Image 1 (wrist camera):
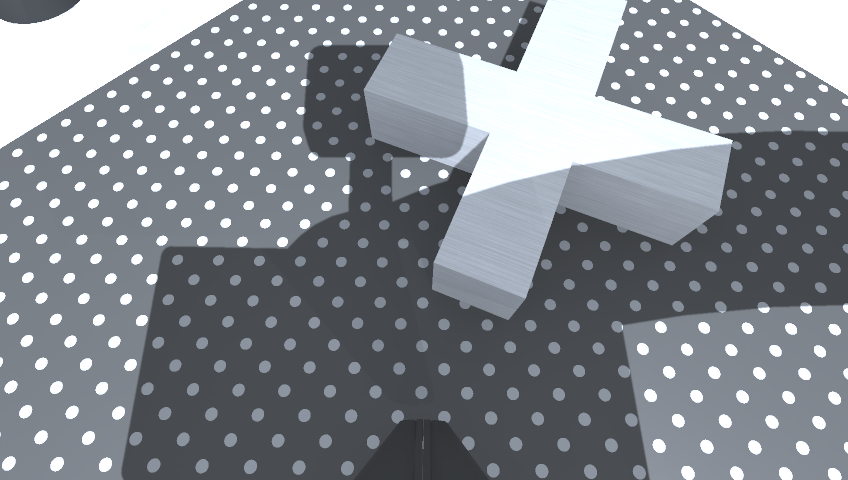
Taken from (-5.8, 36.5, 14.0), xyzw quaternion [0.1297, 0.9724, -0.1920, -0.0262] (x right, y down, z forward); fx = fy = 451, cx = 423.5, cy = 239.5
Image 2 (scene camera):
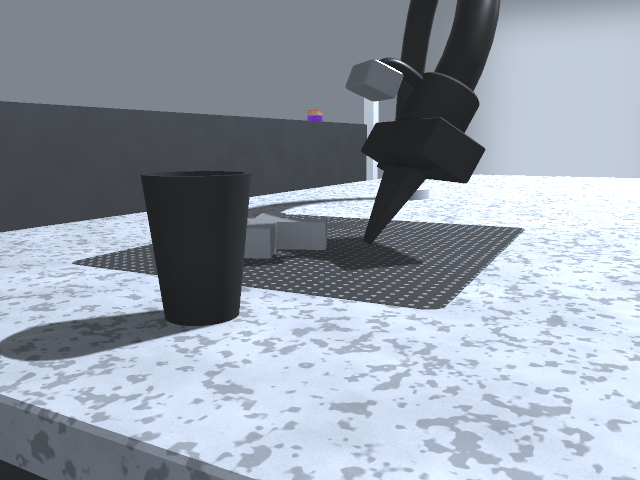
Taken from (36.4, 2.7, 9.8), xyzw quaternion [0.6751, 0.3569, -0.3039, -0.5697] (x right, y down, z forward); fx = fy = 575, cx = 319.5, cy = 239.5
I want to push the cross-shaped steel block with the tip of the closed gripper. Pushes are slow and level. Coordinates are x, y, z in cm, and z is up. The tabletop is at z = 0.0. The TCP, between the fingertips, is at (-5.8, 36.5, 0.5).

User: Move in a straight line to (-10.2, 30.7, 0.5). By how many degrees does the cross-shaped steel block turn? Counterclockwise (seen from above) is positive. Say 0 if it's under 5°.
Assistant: 0
